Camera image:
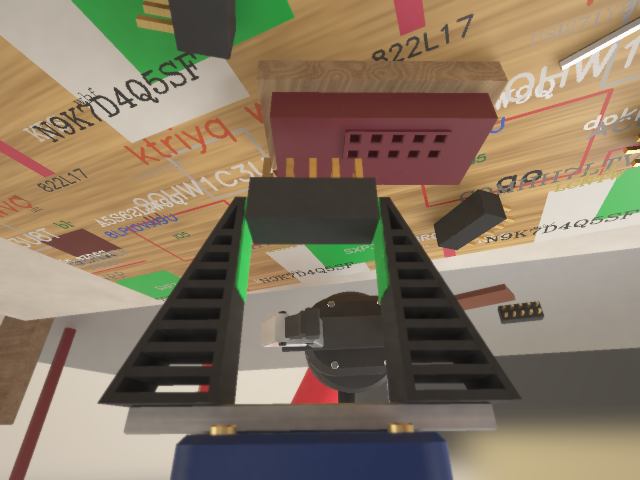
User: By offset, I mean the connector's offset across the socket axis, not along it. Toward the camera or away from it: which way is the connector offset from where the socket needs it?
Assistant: Toward
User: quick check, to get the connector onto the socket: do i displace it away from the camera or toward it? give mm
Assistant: away from the camera, 5.4 mm
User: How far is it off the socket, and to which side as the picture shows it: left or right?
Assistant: 31.2 mm to the left
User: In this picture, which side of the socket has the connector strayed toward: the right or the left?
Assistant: It has strayed toward the left.
